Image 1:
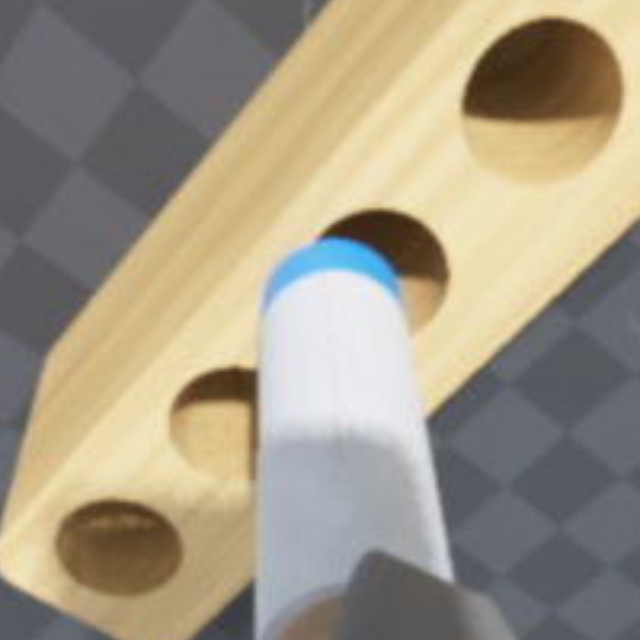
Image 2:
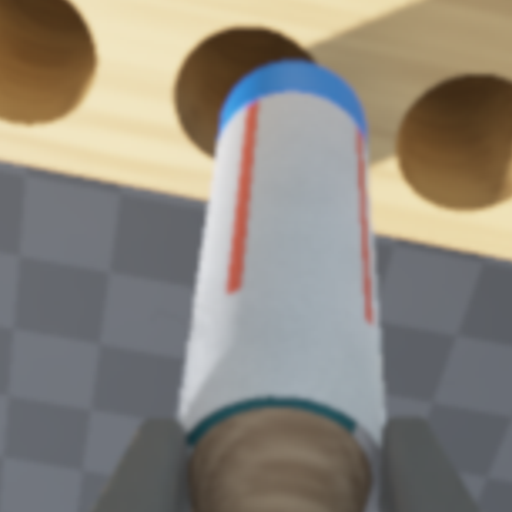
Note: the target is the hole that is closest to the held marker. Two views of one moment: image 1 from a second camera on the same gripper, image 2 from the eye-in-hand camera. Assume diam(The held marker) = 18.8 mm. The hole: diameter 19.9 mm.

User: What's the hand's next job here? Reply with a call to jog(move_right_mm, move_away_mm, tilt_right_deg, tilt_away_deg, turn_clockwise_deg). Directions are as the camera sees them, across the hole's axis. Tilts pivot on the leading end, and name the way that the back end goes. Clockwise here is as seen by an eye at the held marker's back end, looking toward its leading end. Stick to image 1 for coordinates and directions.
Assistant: jog(6.3, -2.4, 0, 1, 0)
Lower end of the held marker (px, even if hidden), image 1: (330, 304)
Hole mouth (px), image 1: (375, 280)
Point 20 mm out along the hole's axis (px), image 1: (387, 357)
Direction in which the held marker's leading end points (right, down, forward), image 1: [-0.05, -0.66, 0.75]
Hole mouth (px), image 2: (249, 100)
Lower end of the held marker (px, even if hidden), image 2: (293, 127)
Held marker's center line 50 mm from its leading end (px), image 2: (284, 354)
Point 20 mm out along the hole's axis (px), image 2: (242, 173)
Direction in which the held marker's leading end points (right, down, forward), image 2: [0.03, -0.63, 0.78]
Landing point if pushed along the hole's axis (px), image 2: (293, 126)
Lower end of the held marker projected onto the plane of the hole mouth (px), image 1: (330, 303)

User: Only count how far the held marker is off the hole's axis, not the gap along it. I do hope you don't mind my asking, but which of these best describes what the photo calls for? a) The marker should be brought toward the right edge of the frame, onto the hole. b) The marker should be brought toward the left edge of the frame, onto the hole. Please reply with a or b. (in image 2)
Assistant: b

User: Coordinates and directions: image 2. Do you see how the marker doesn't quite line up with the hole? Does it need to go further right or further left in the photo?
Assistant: It needs to go further left.
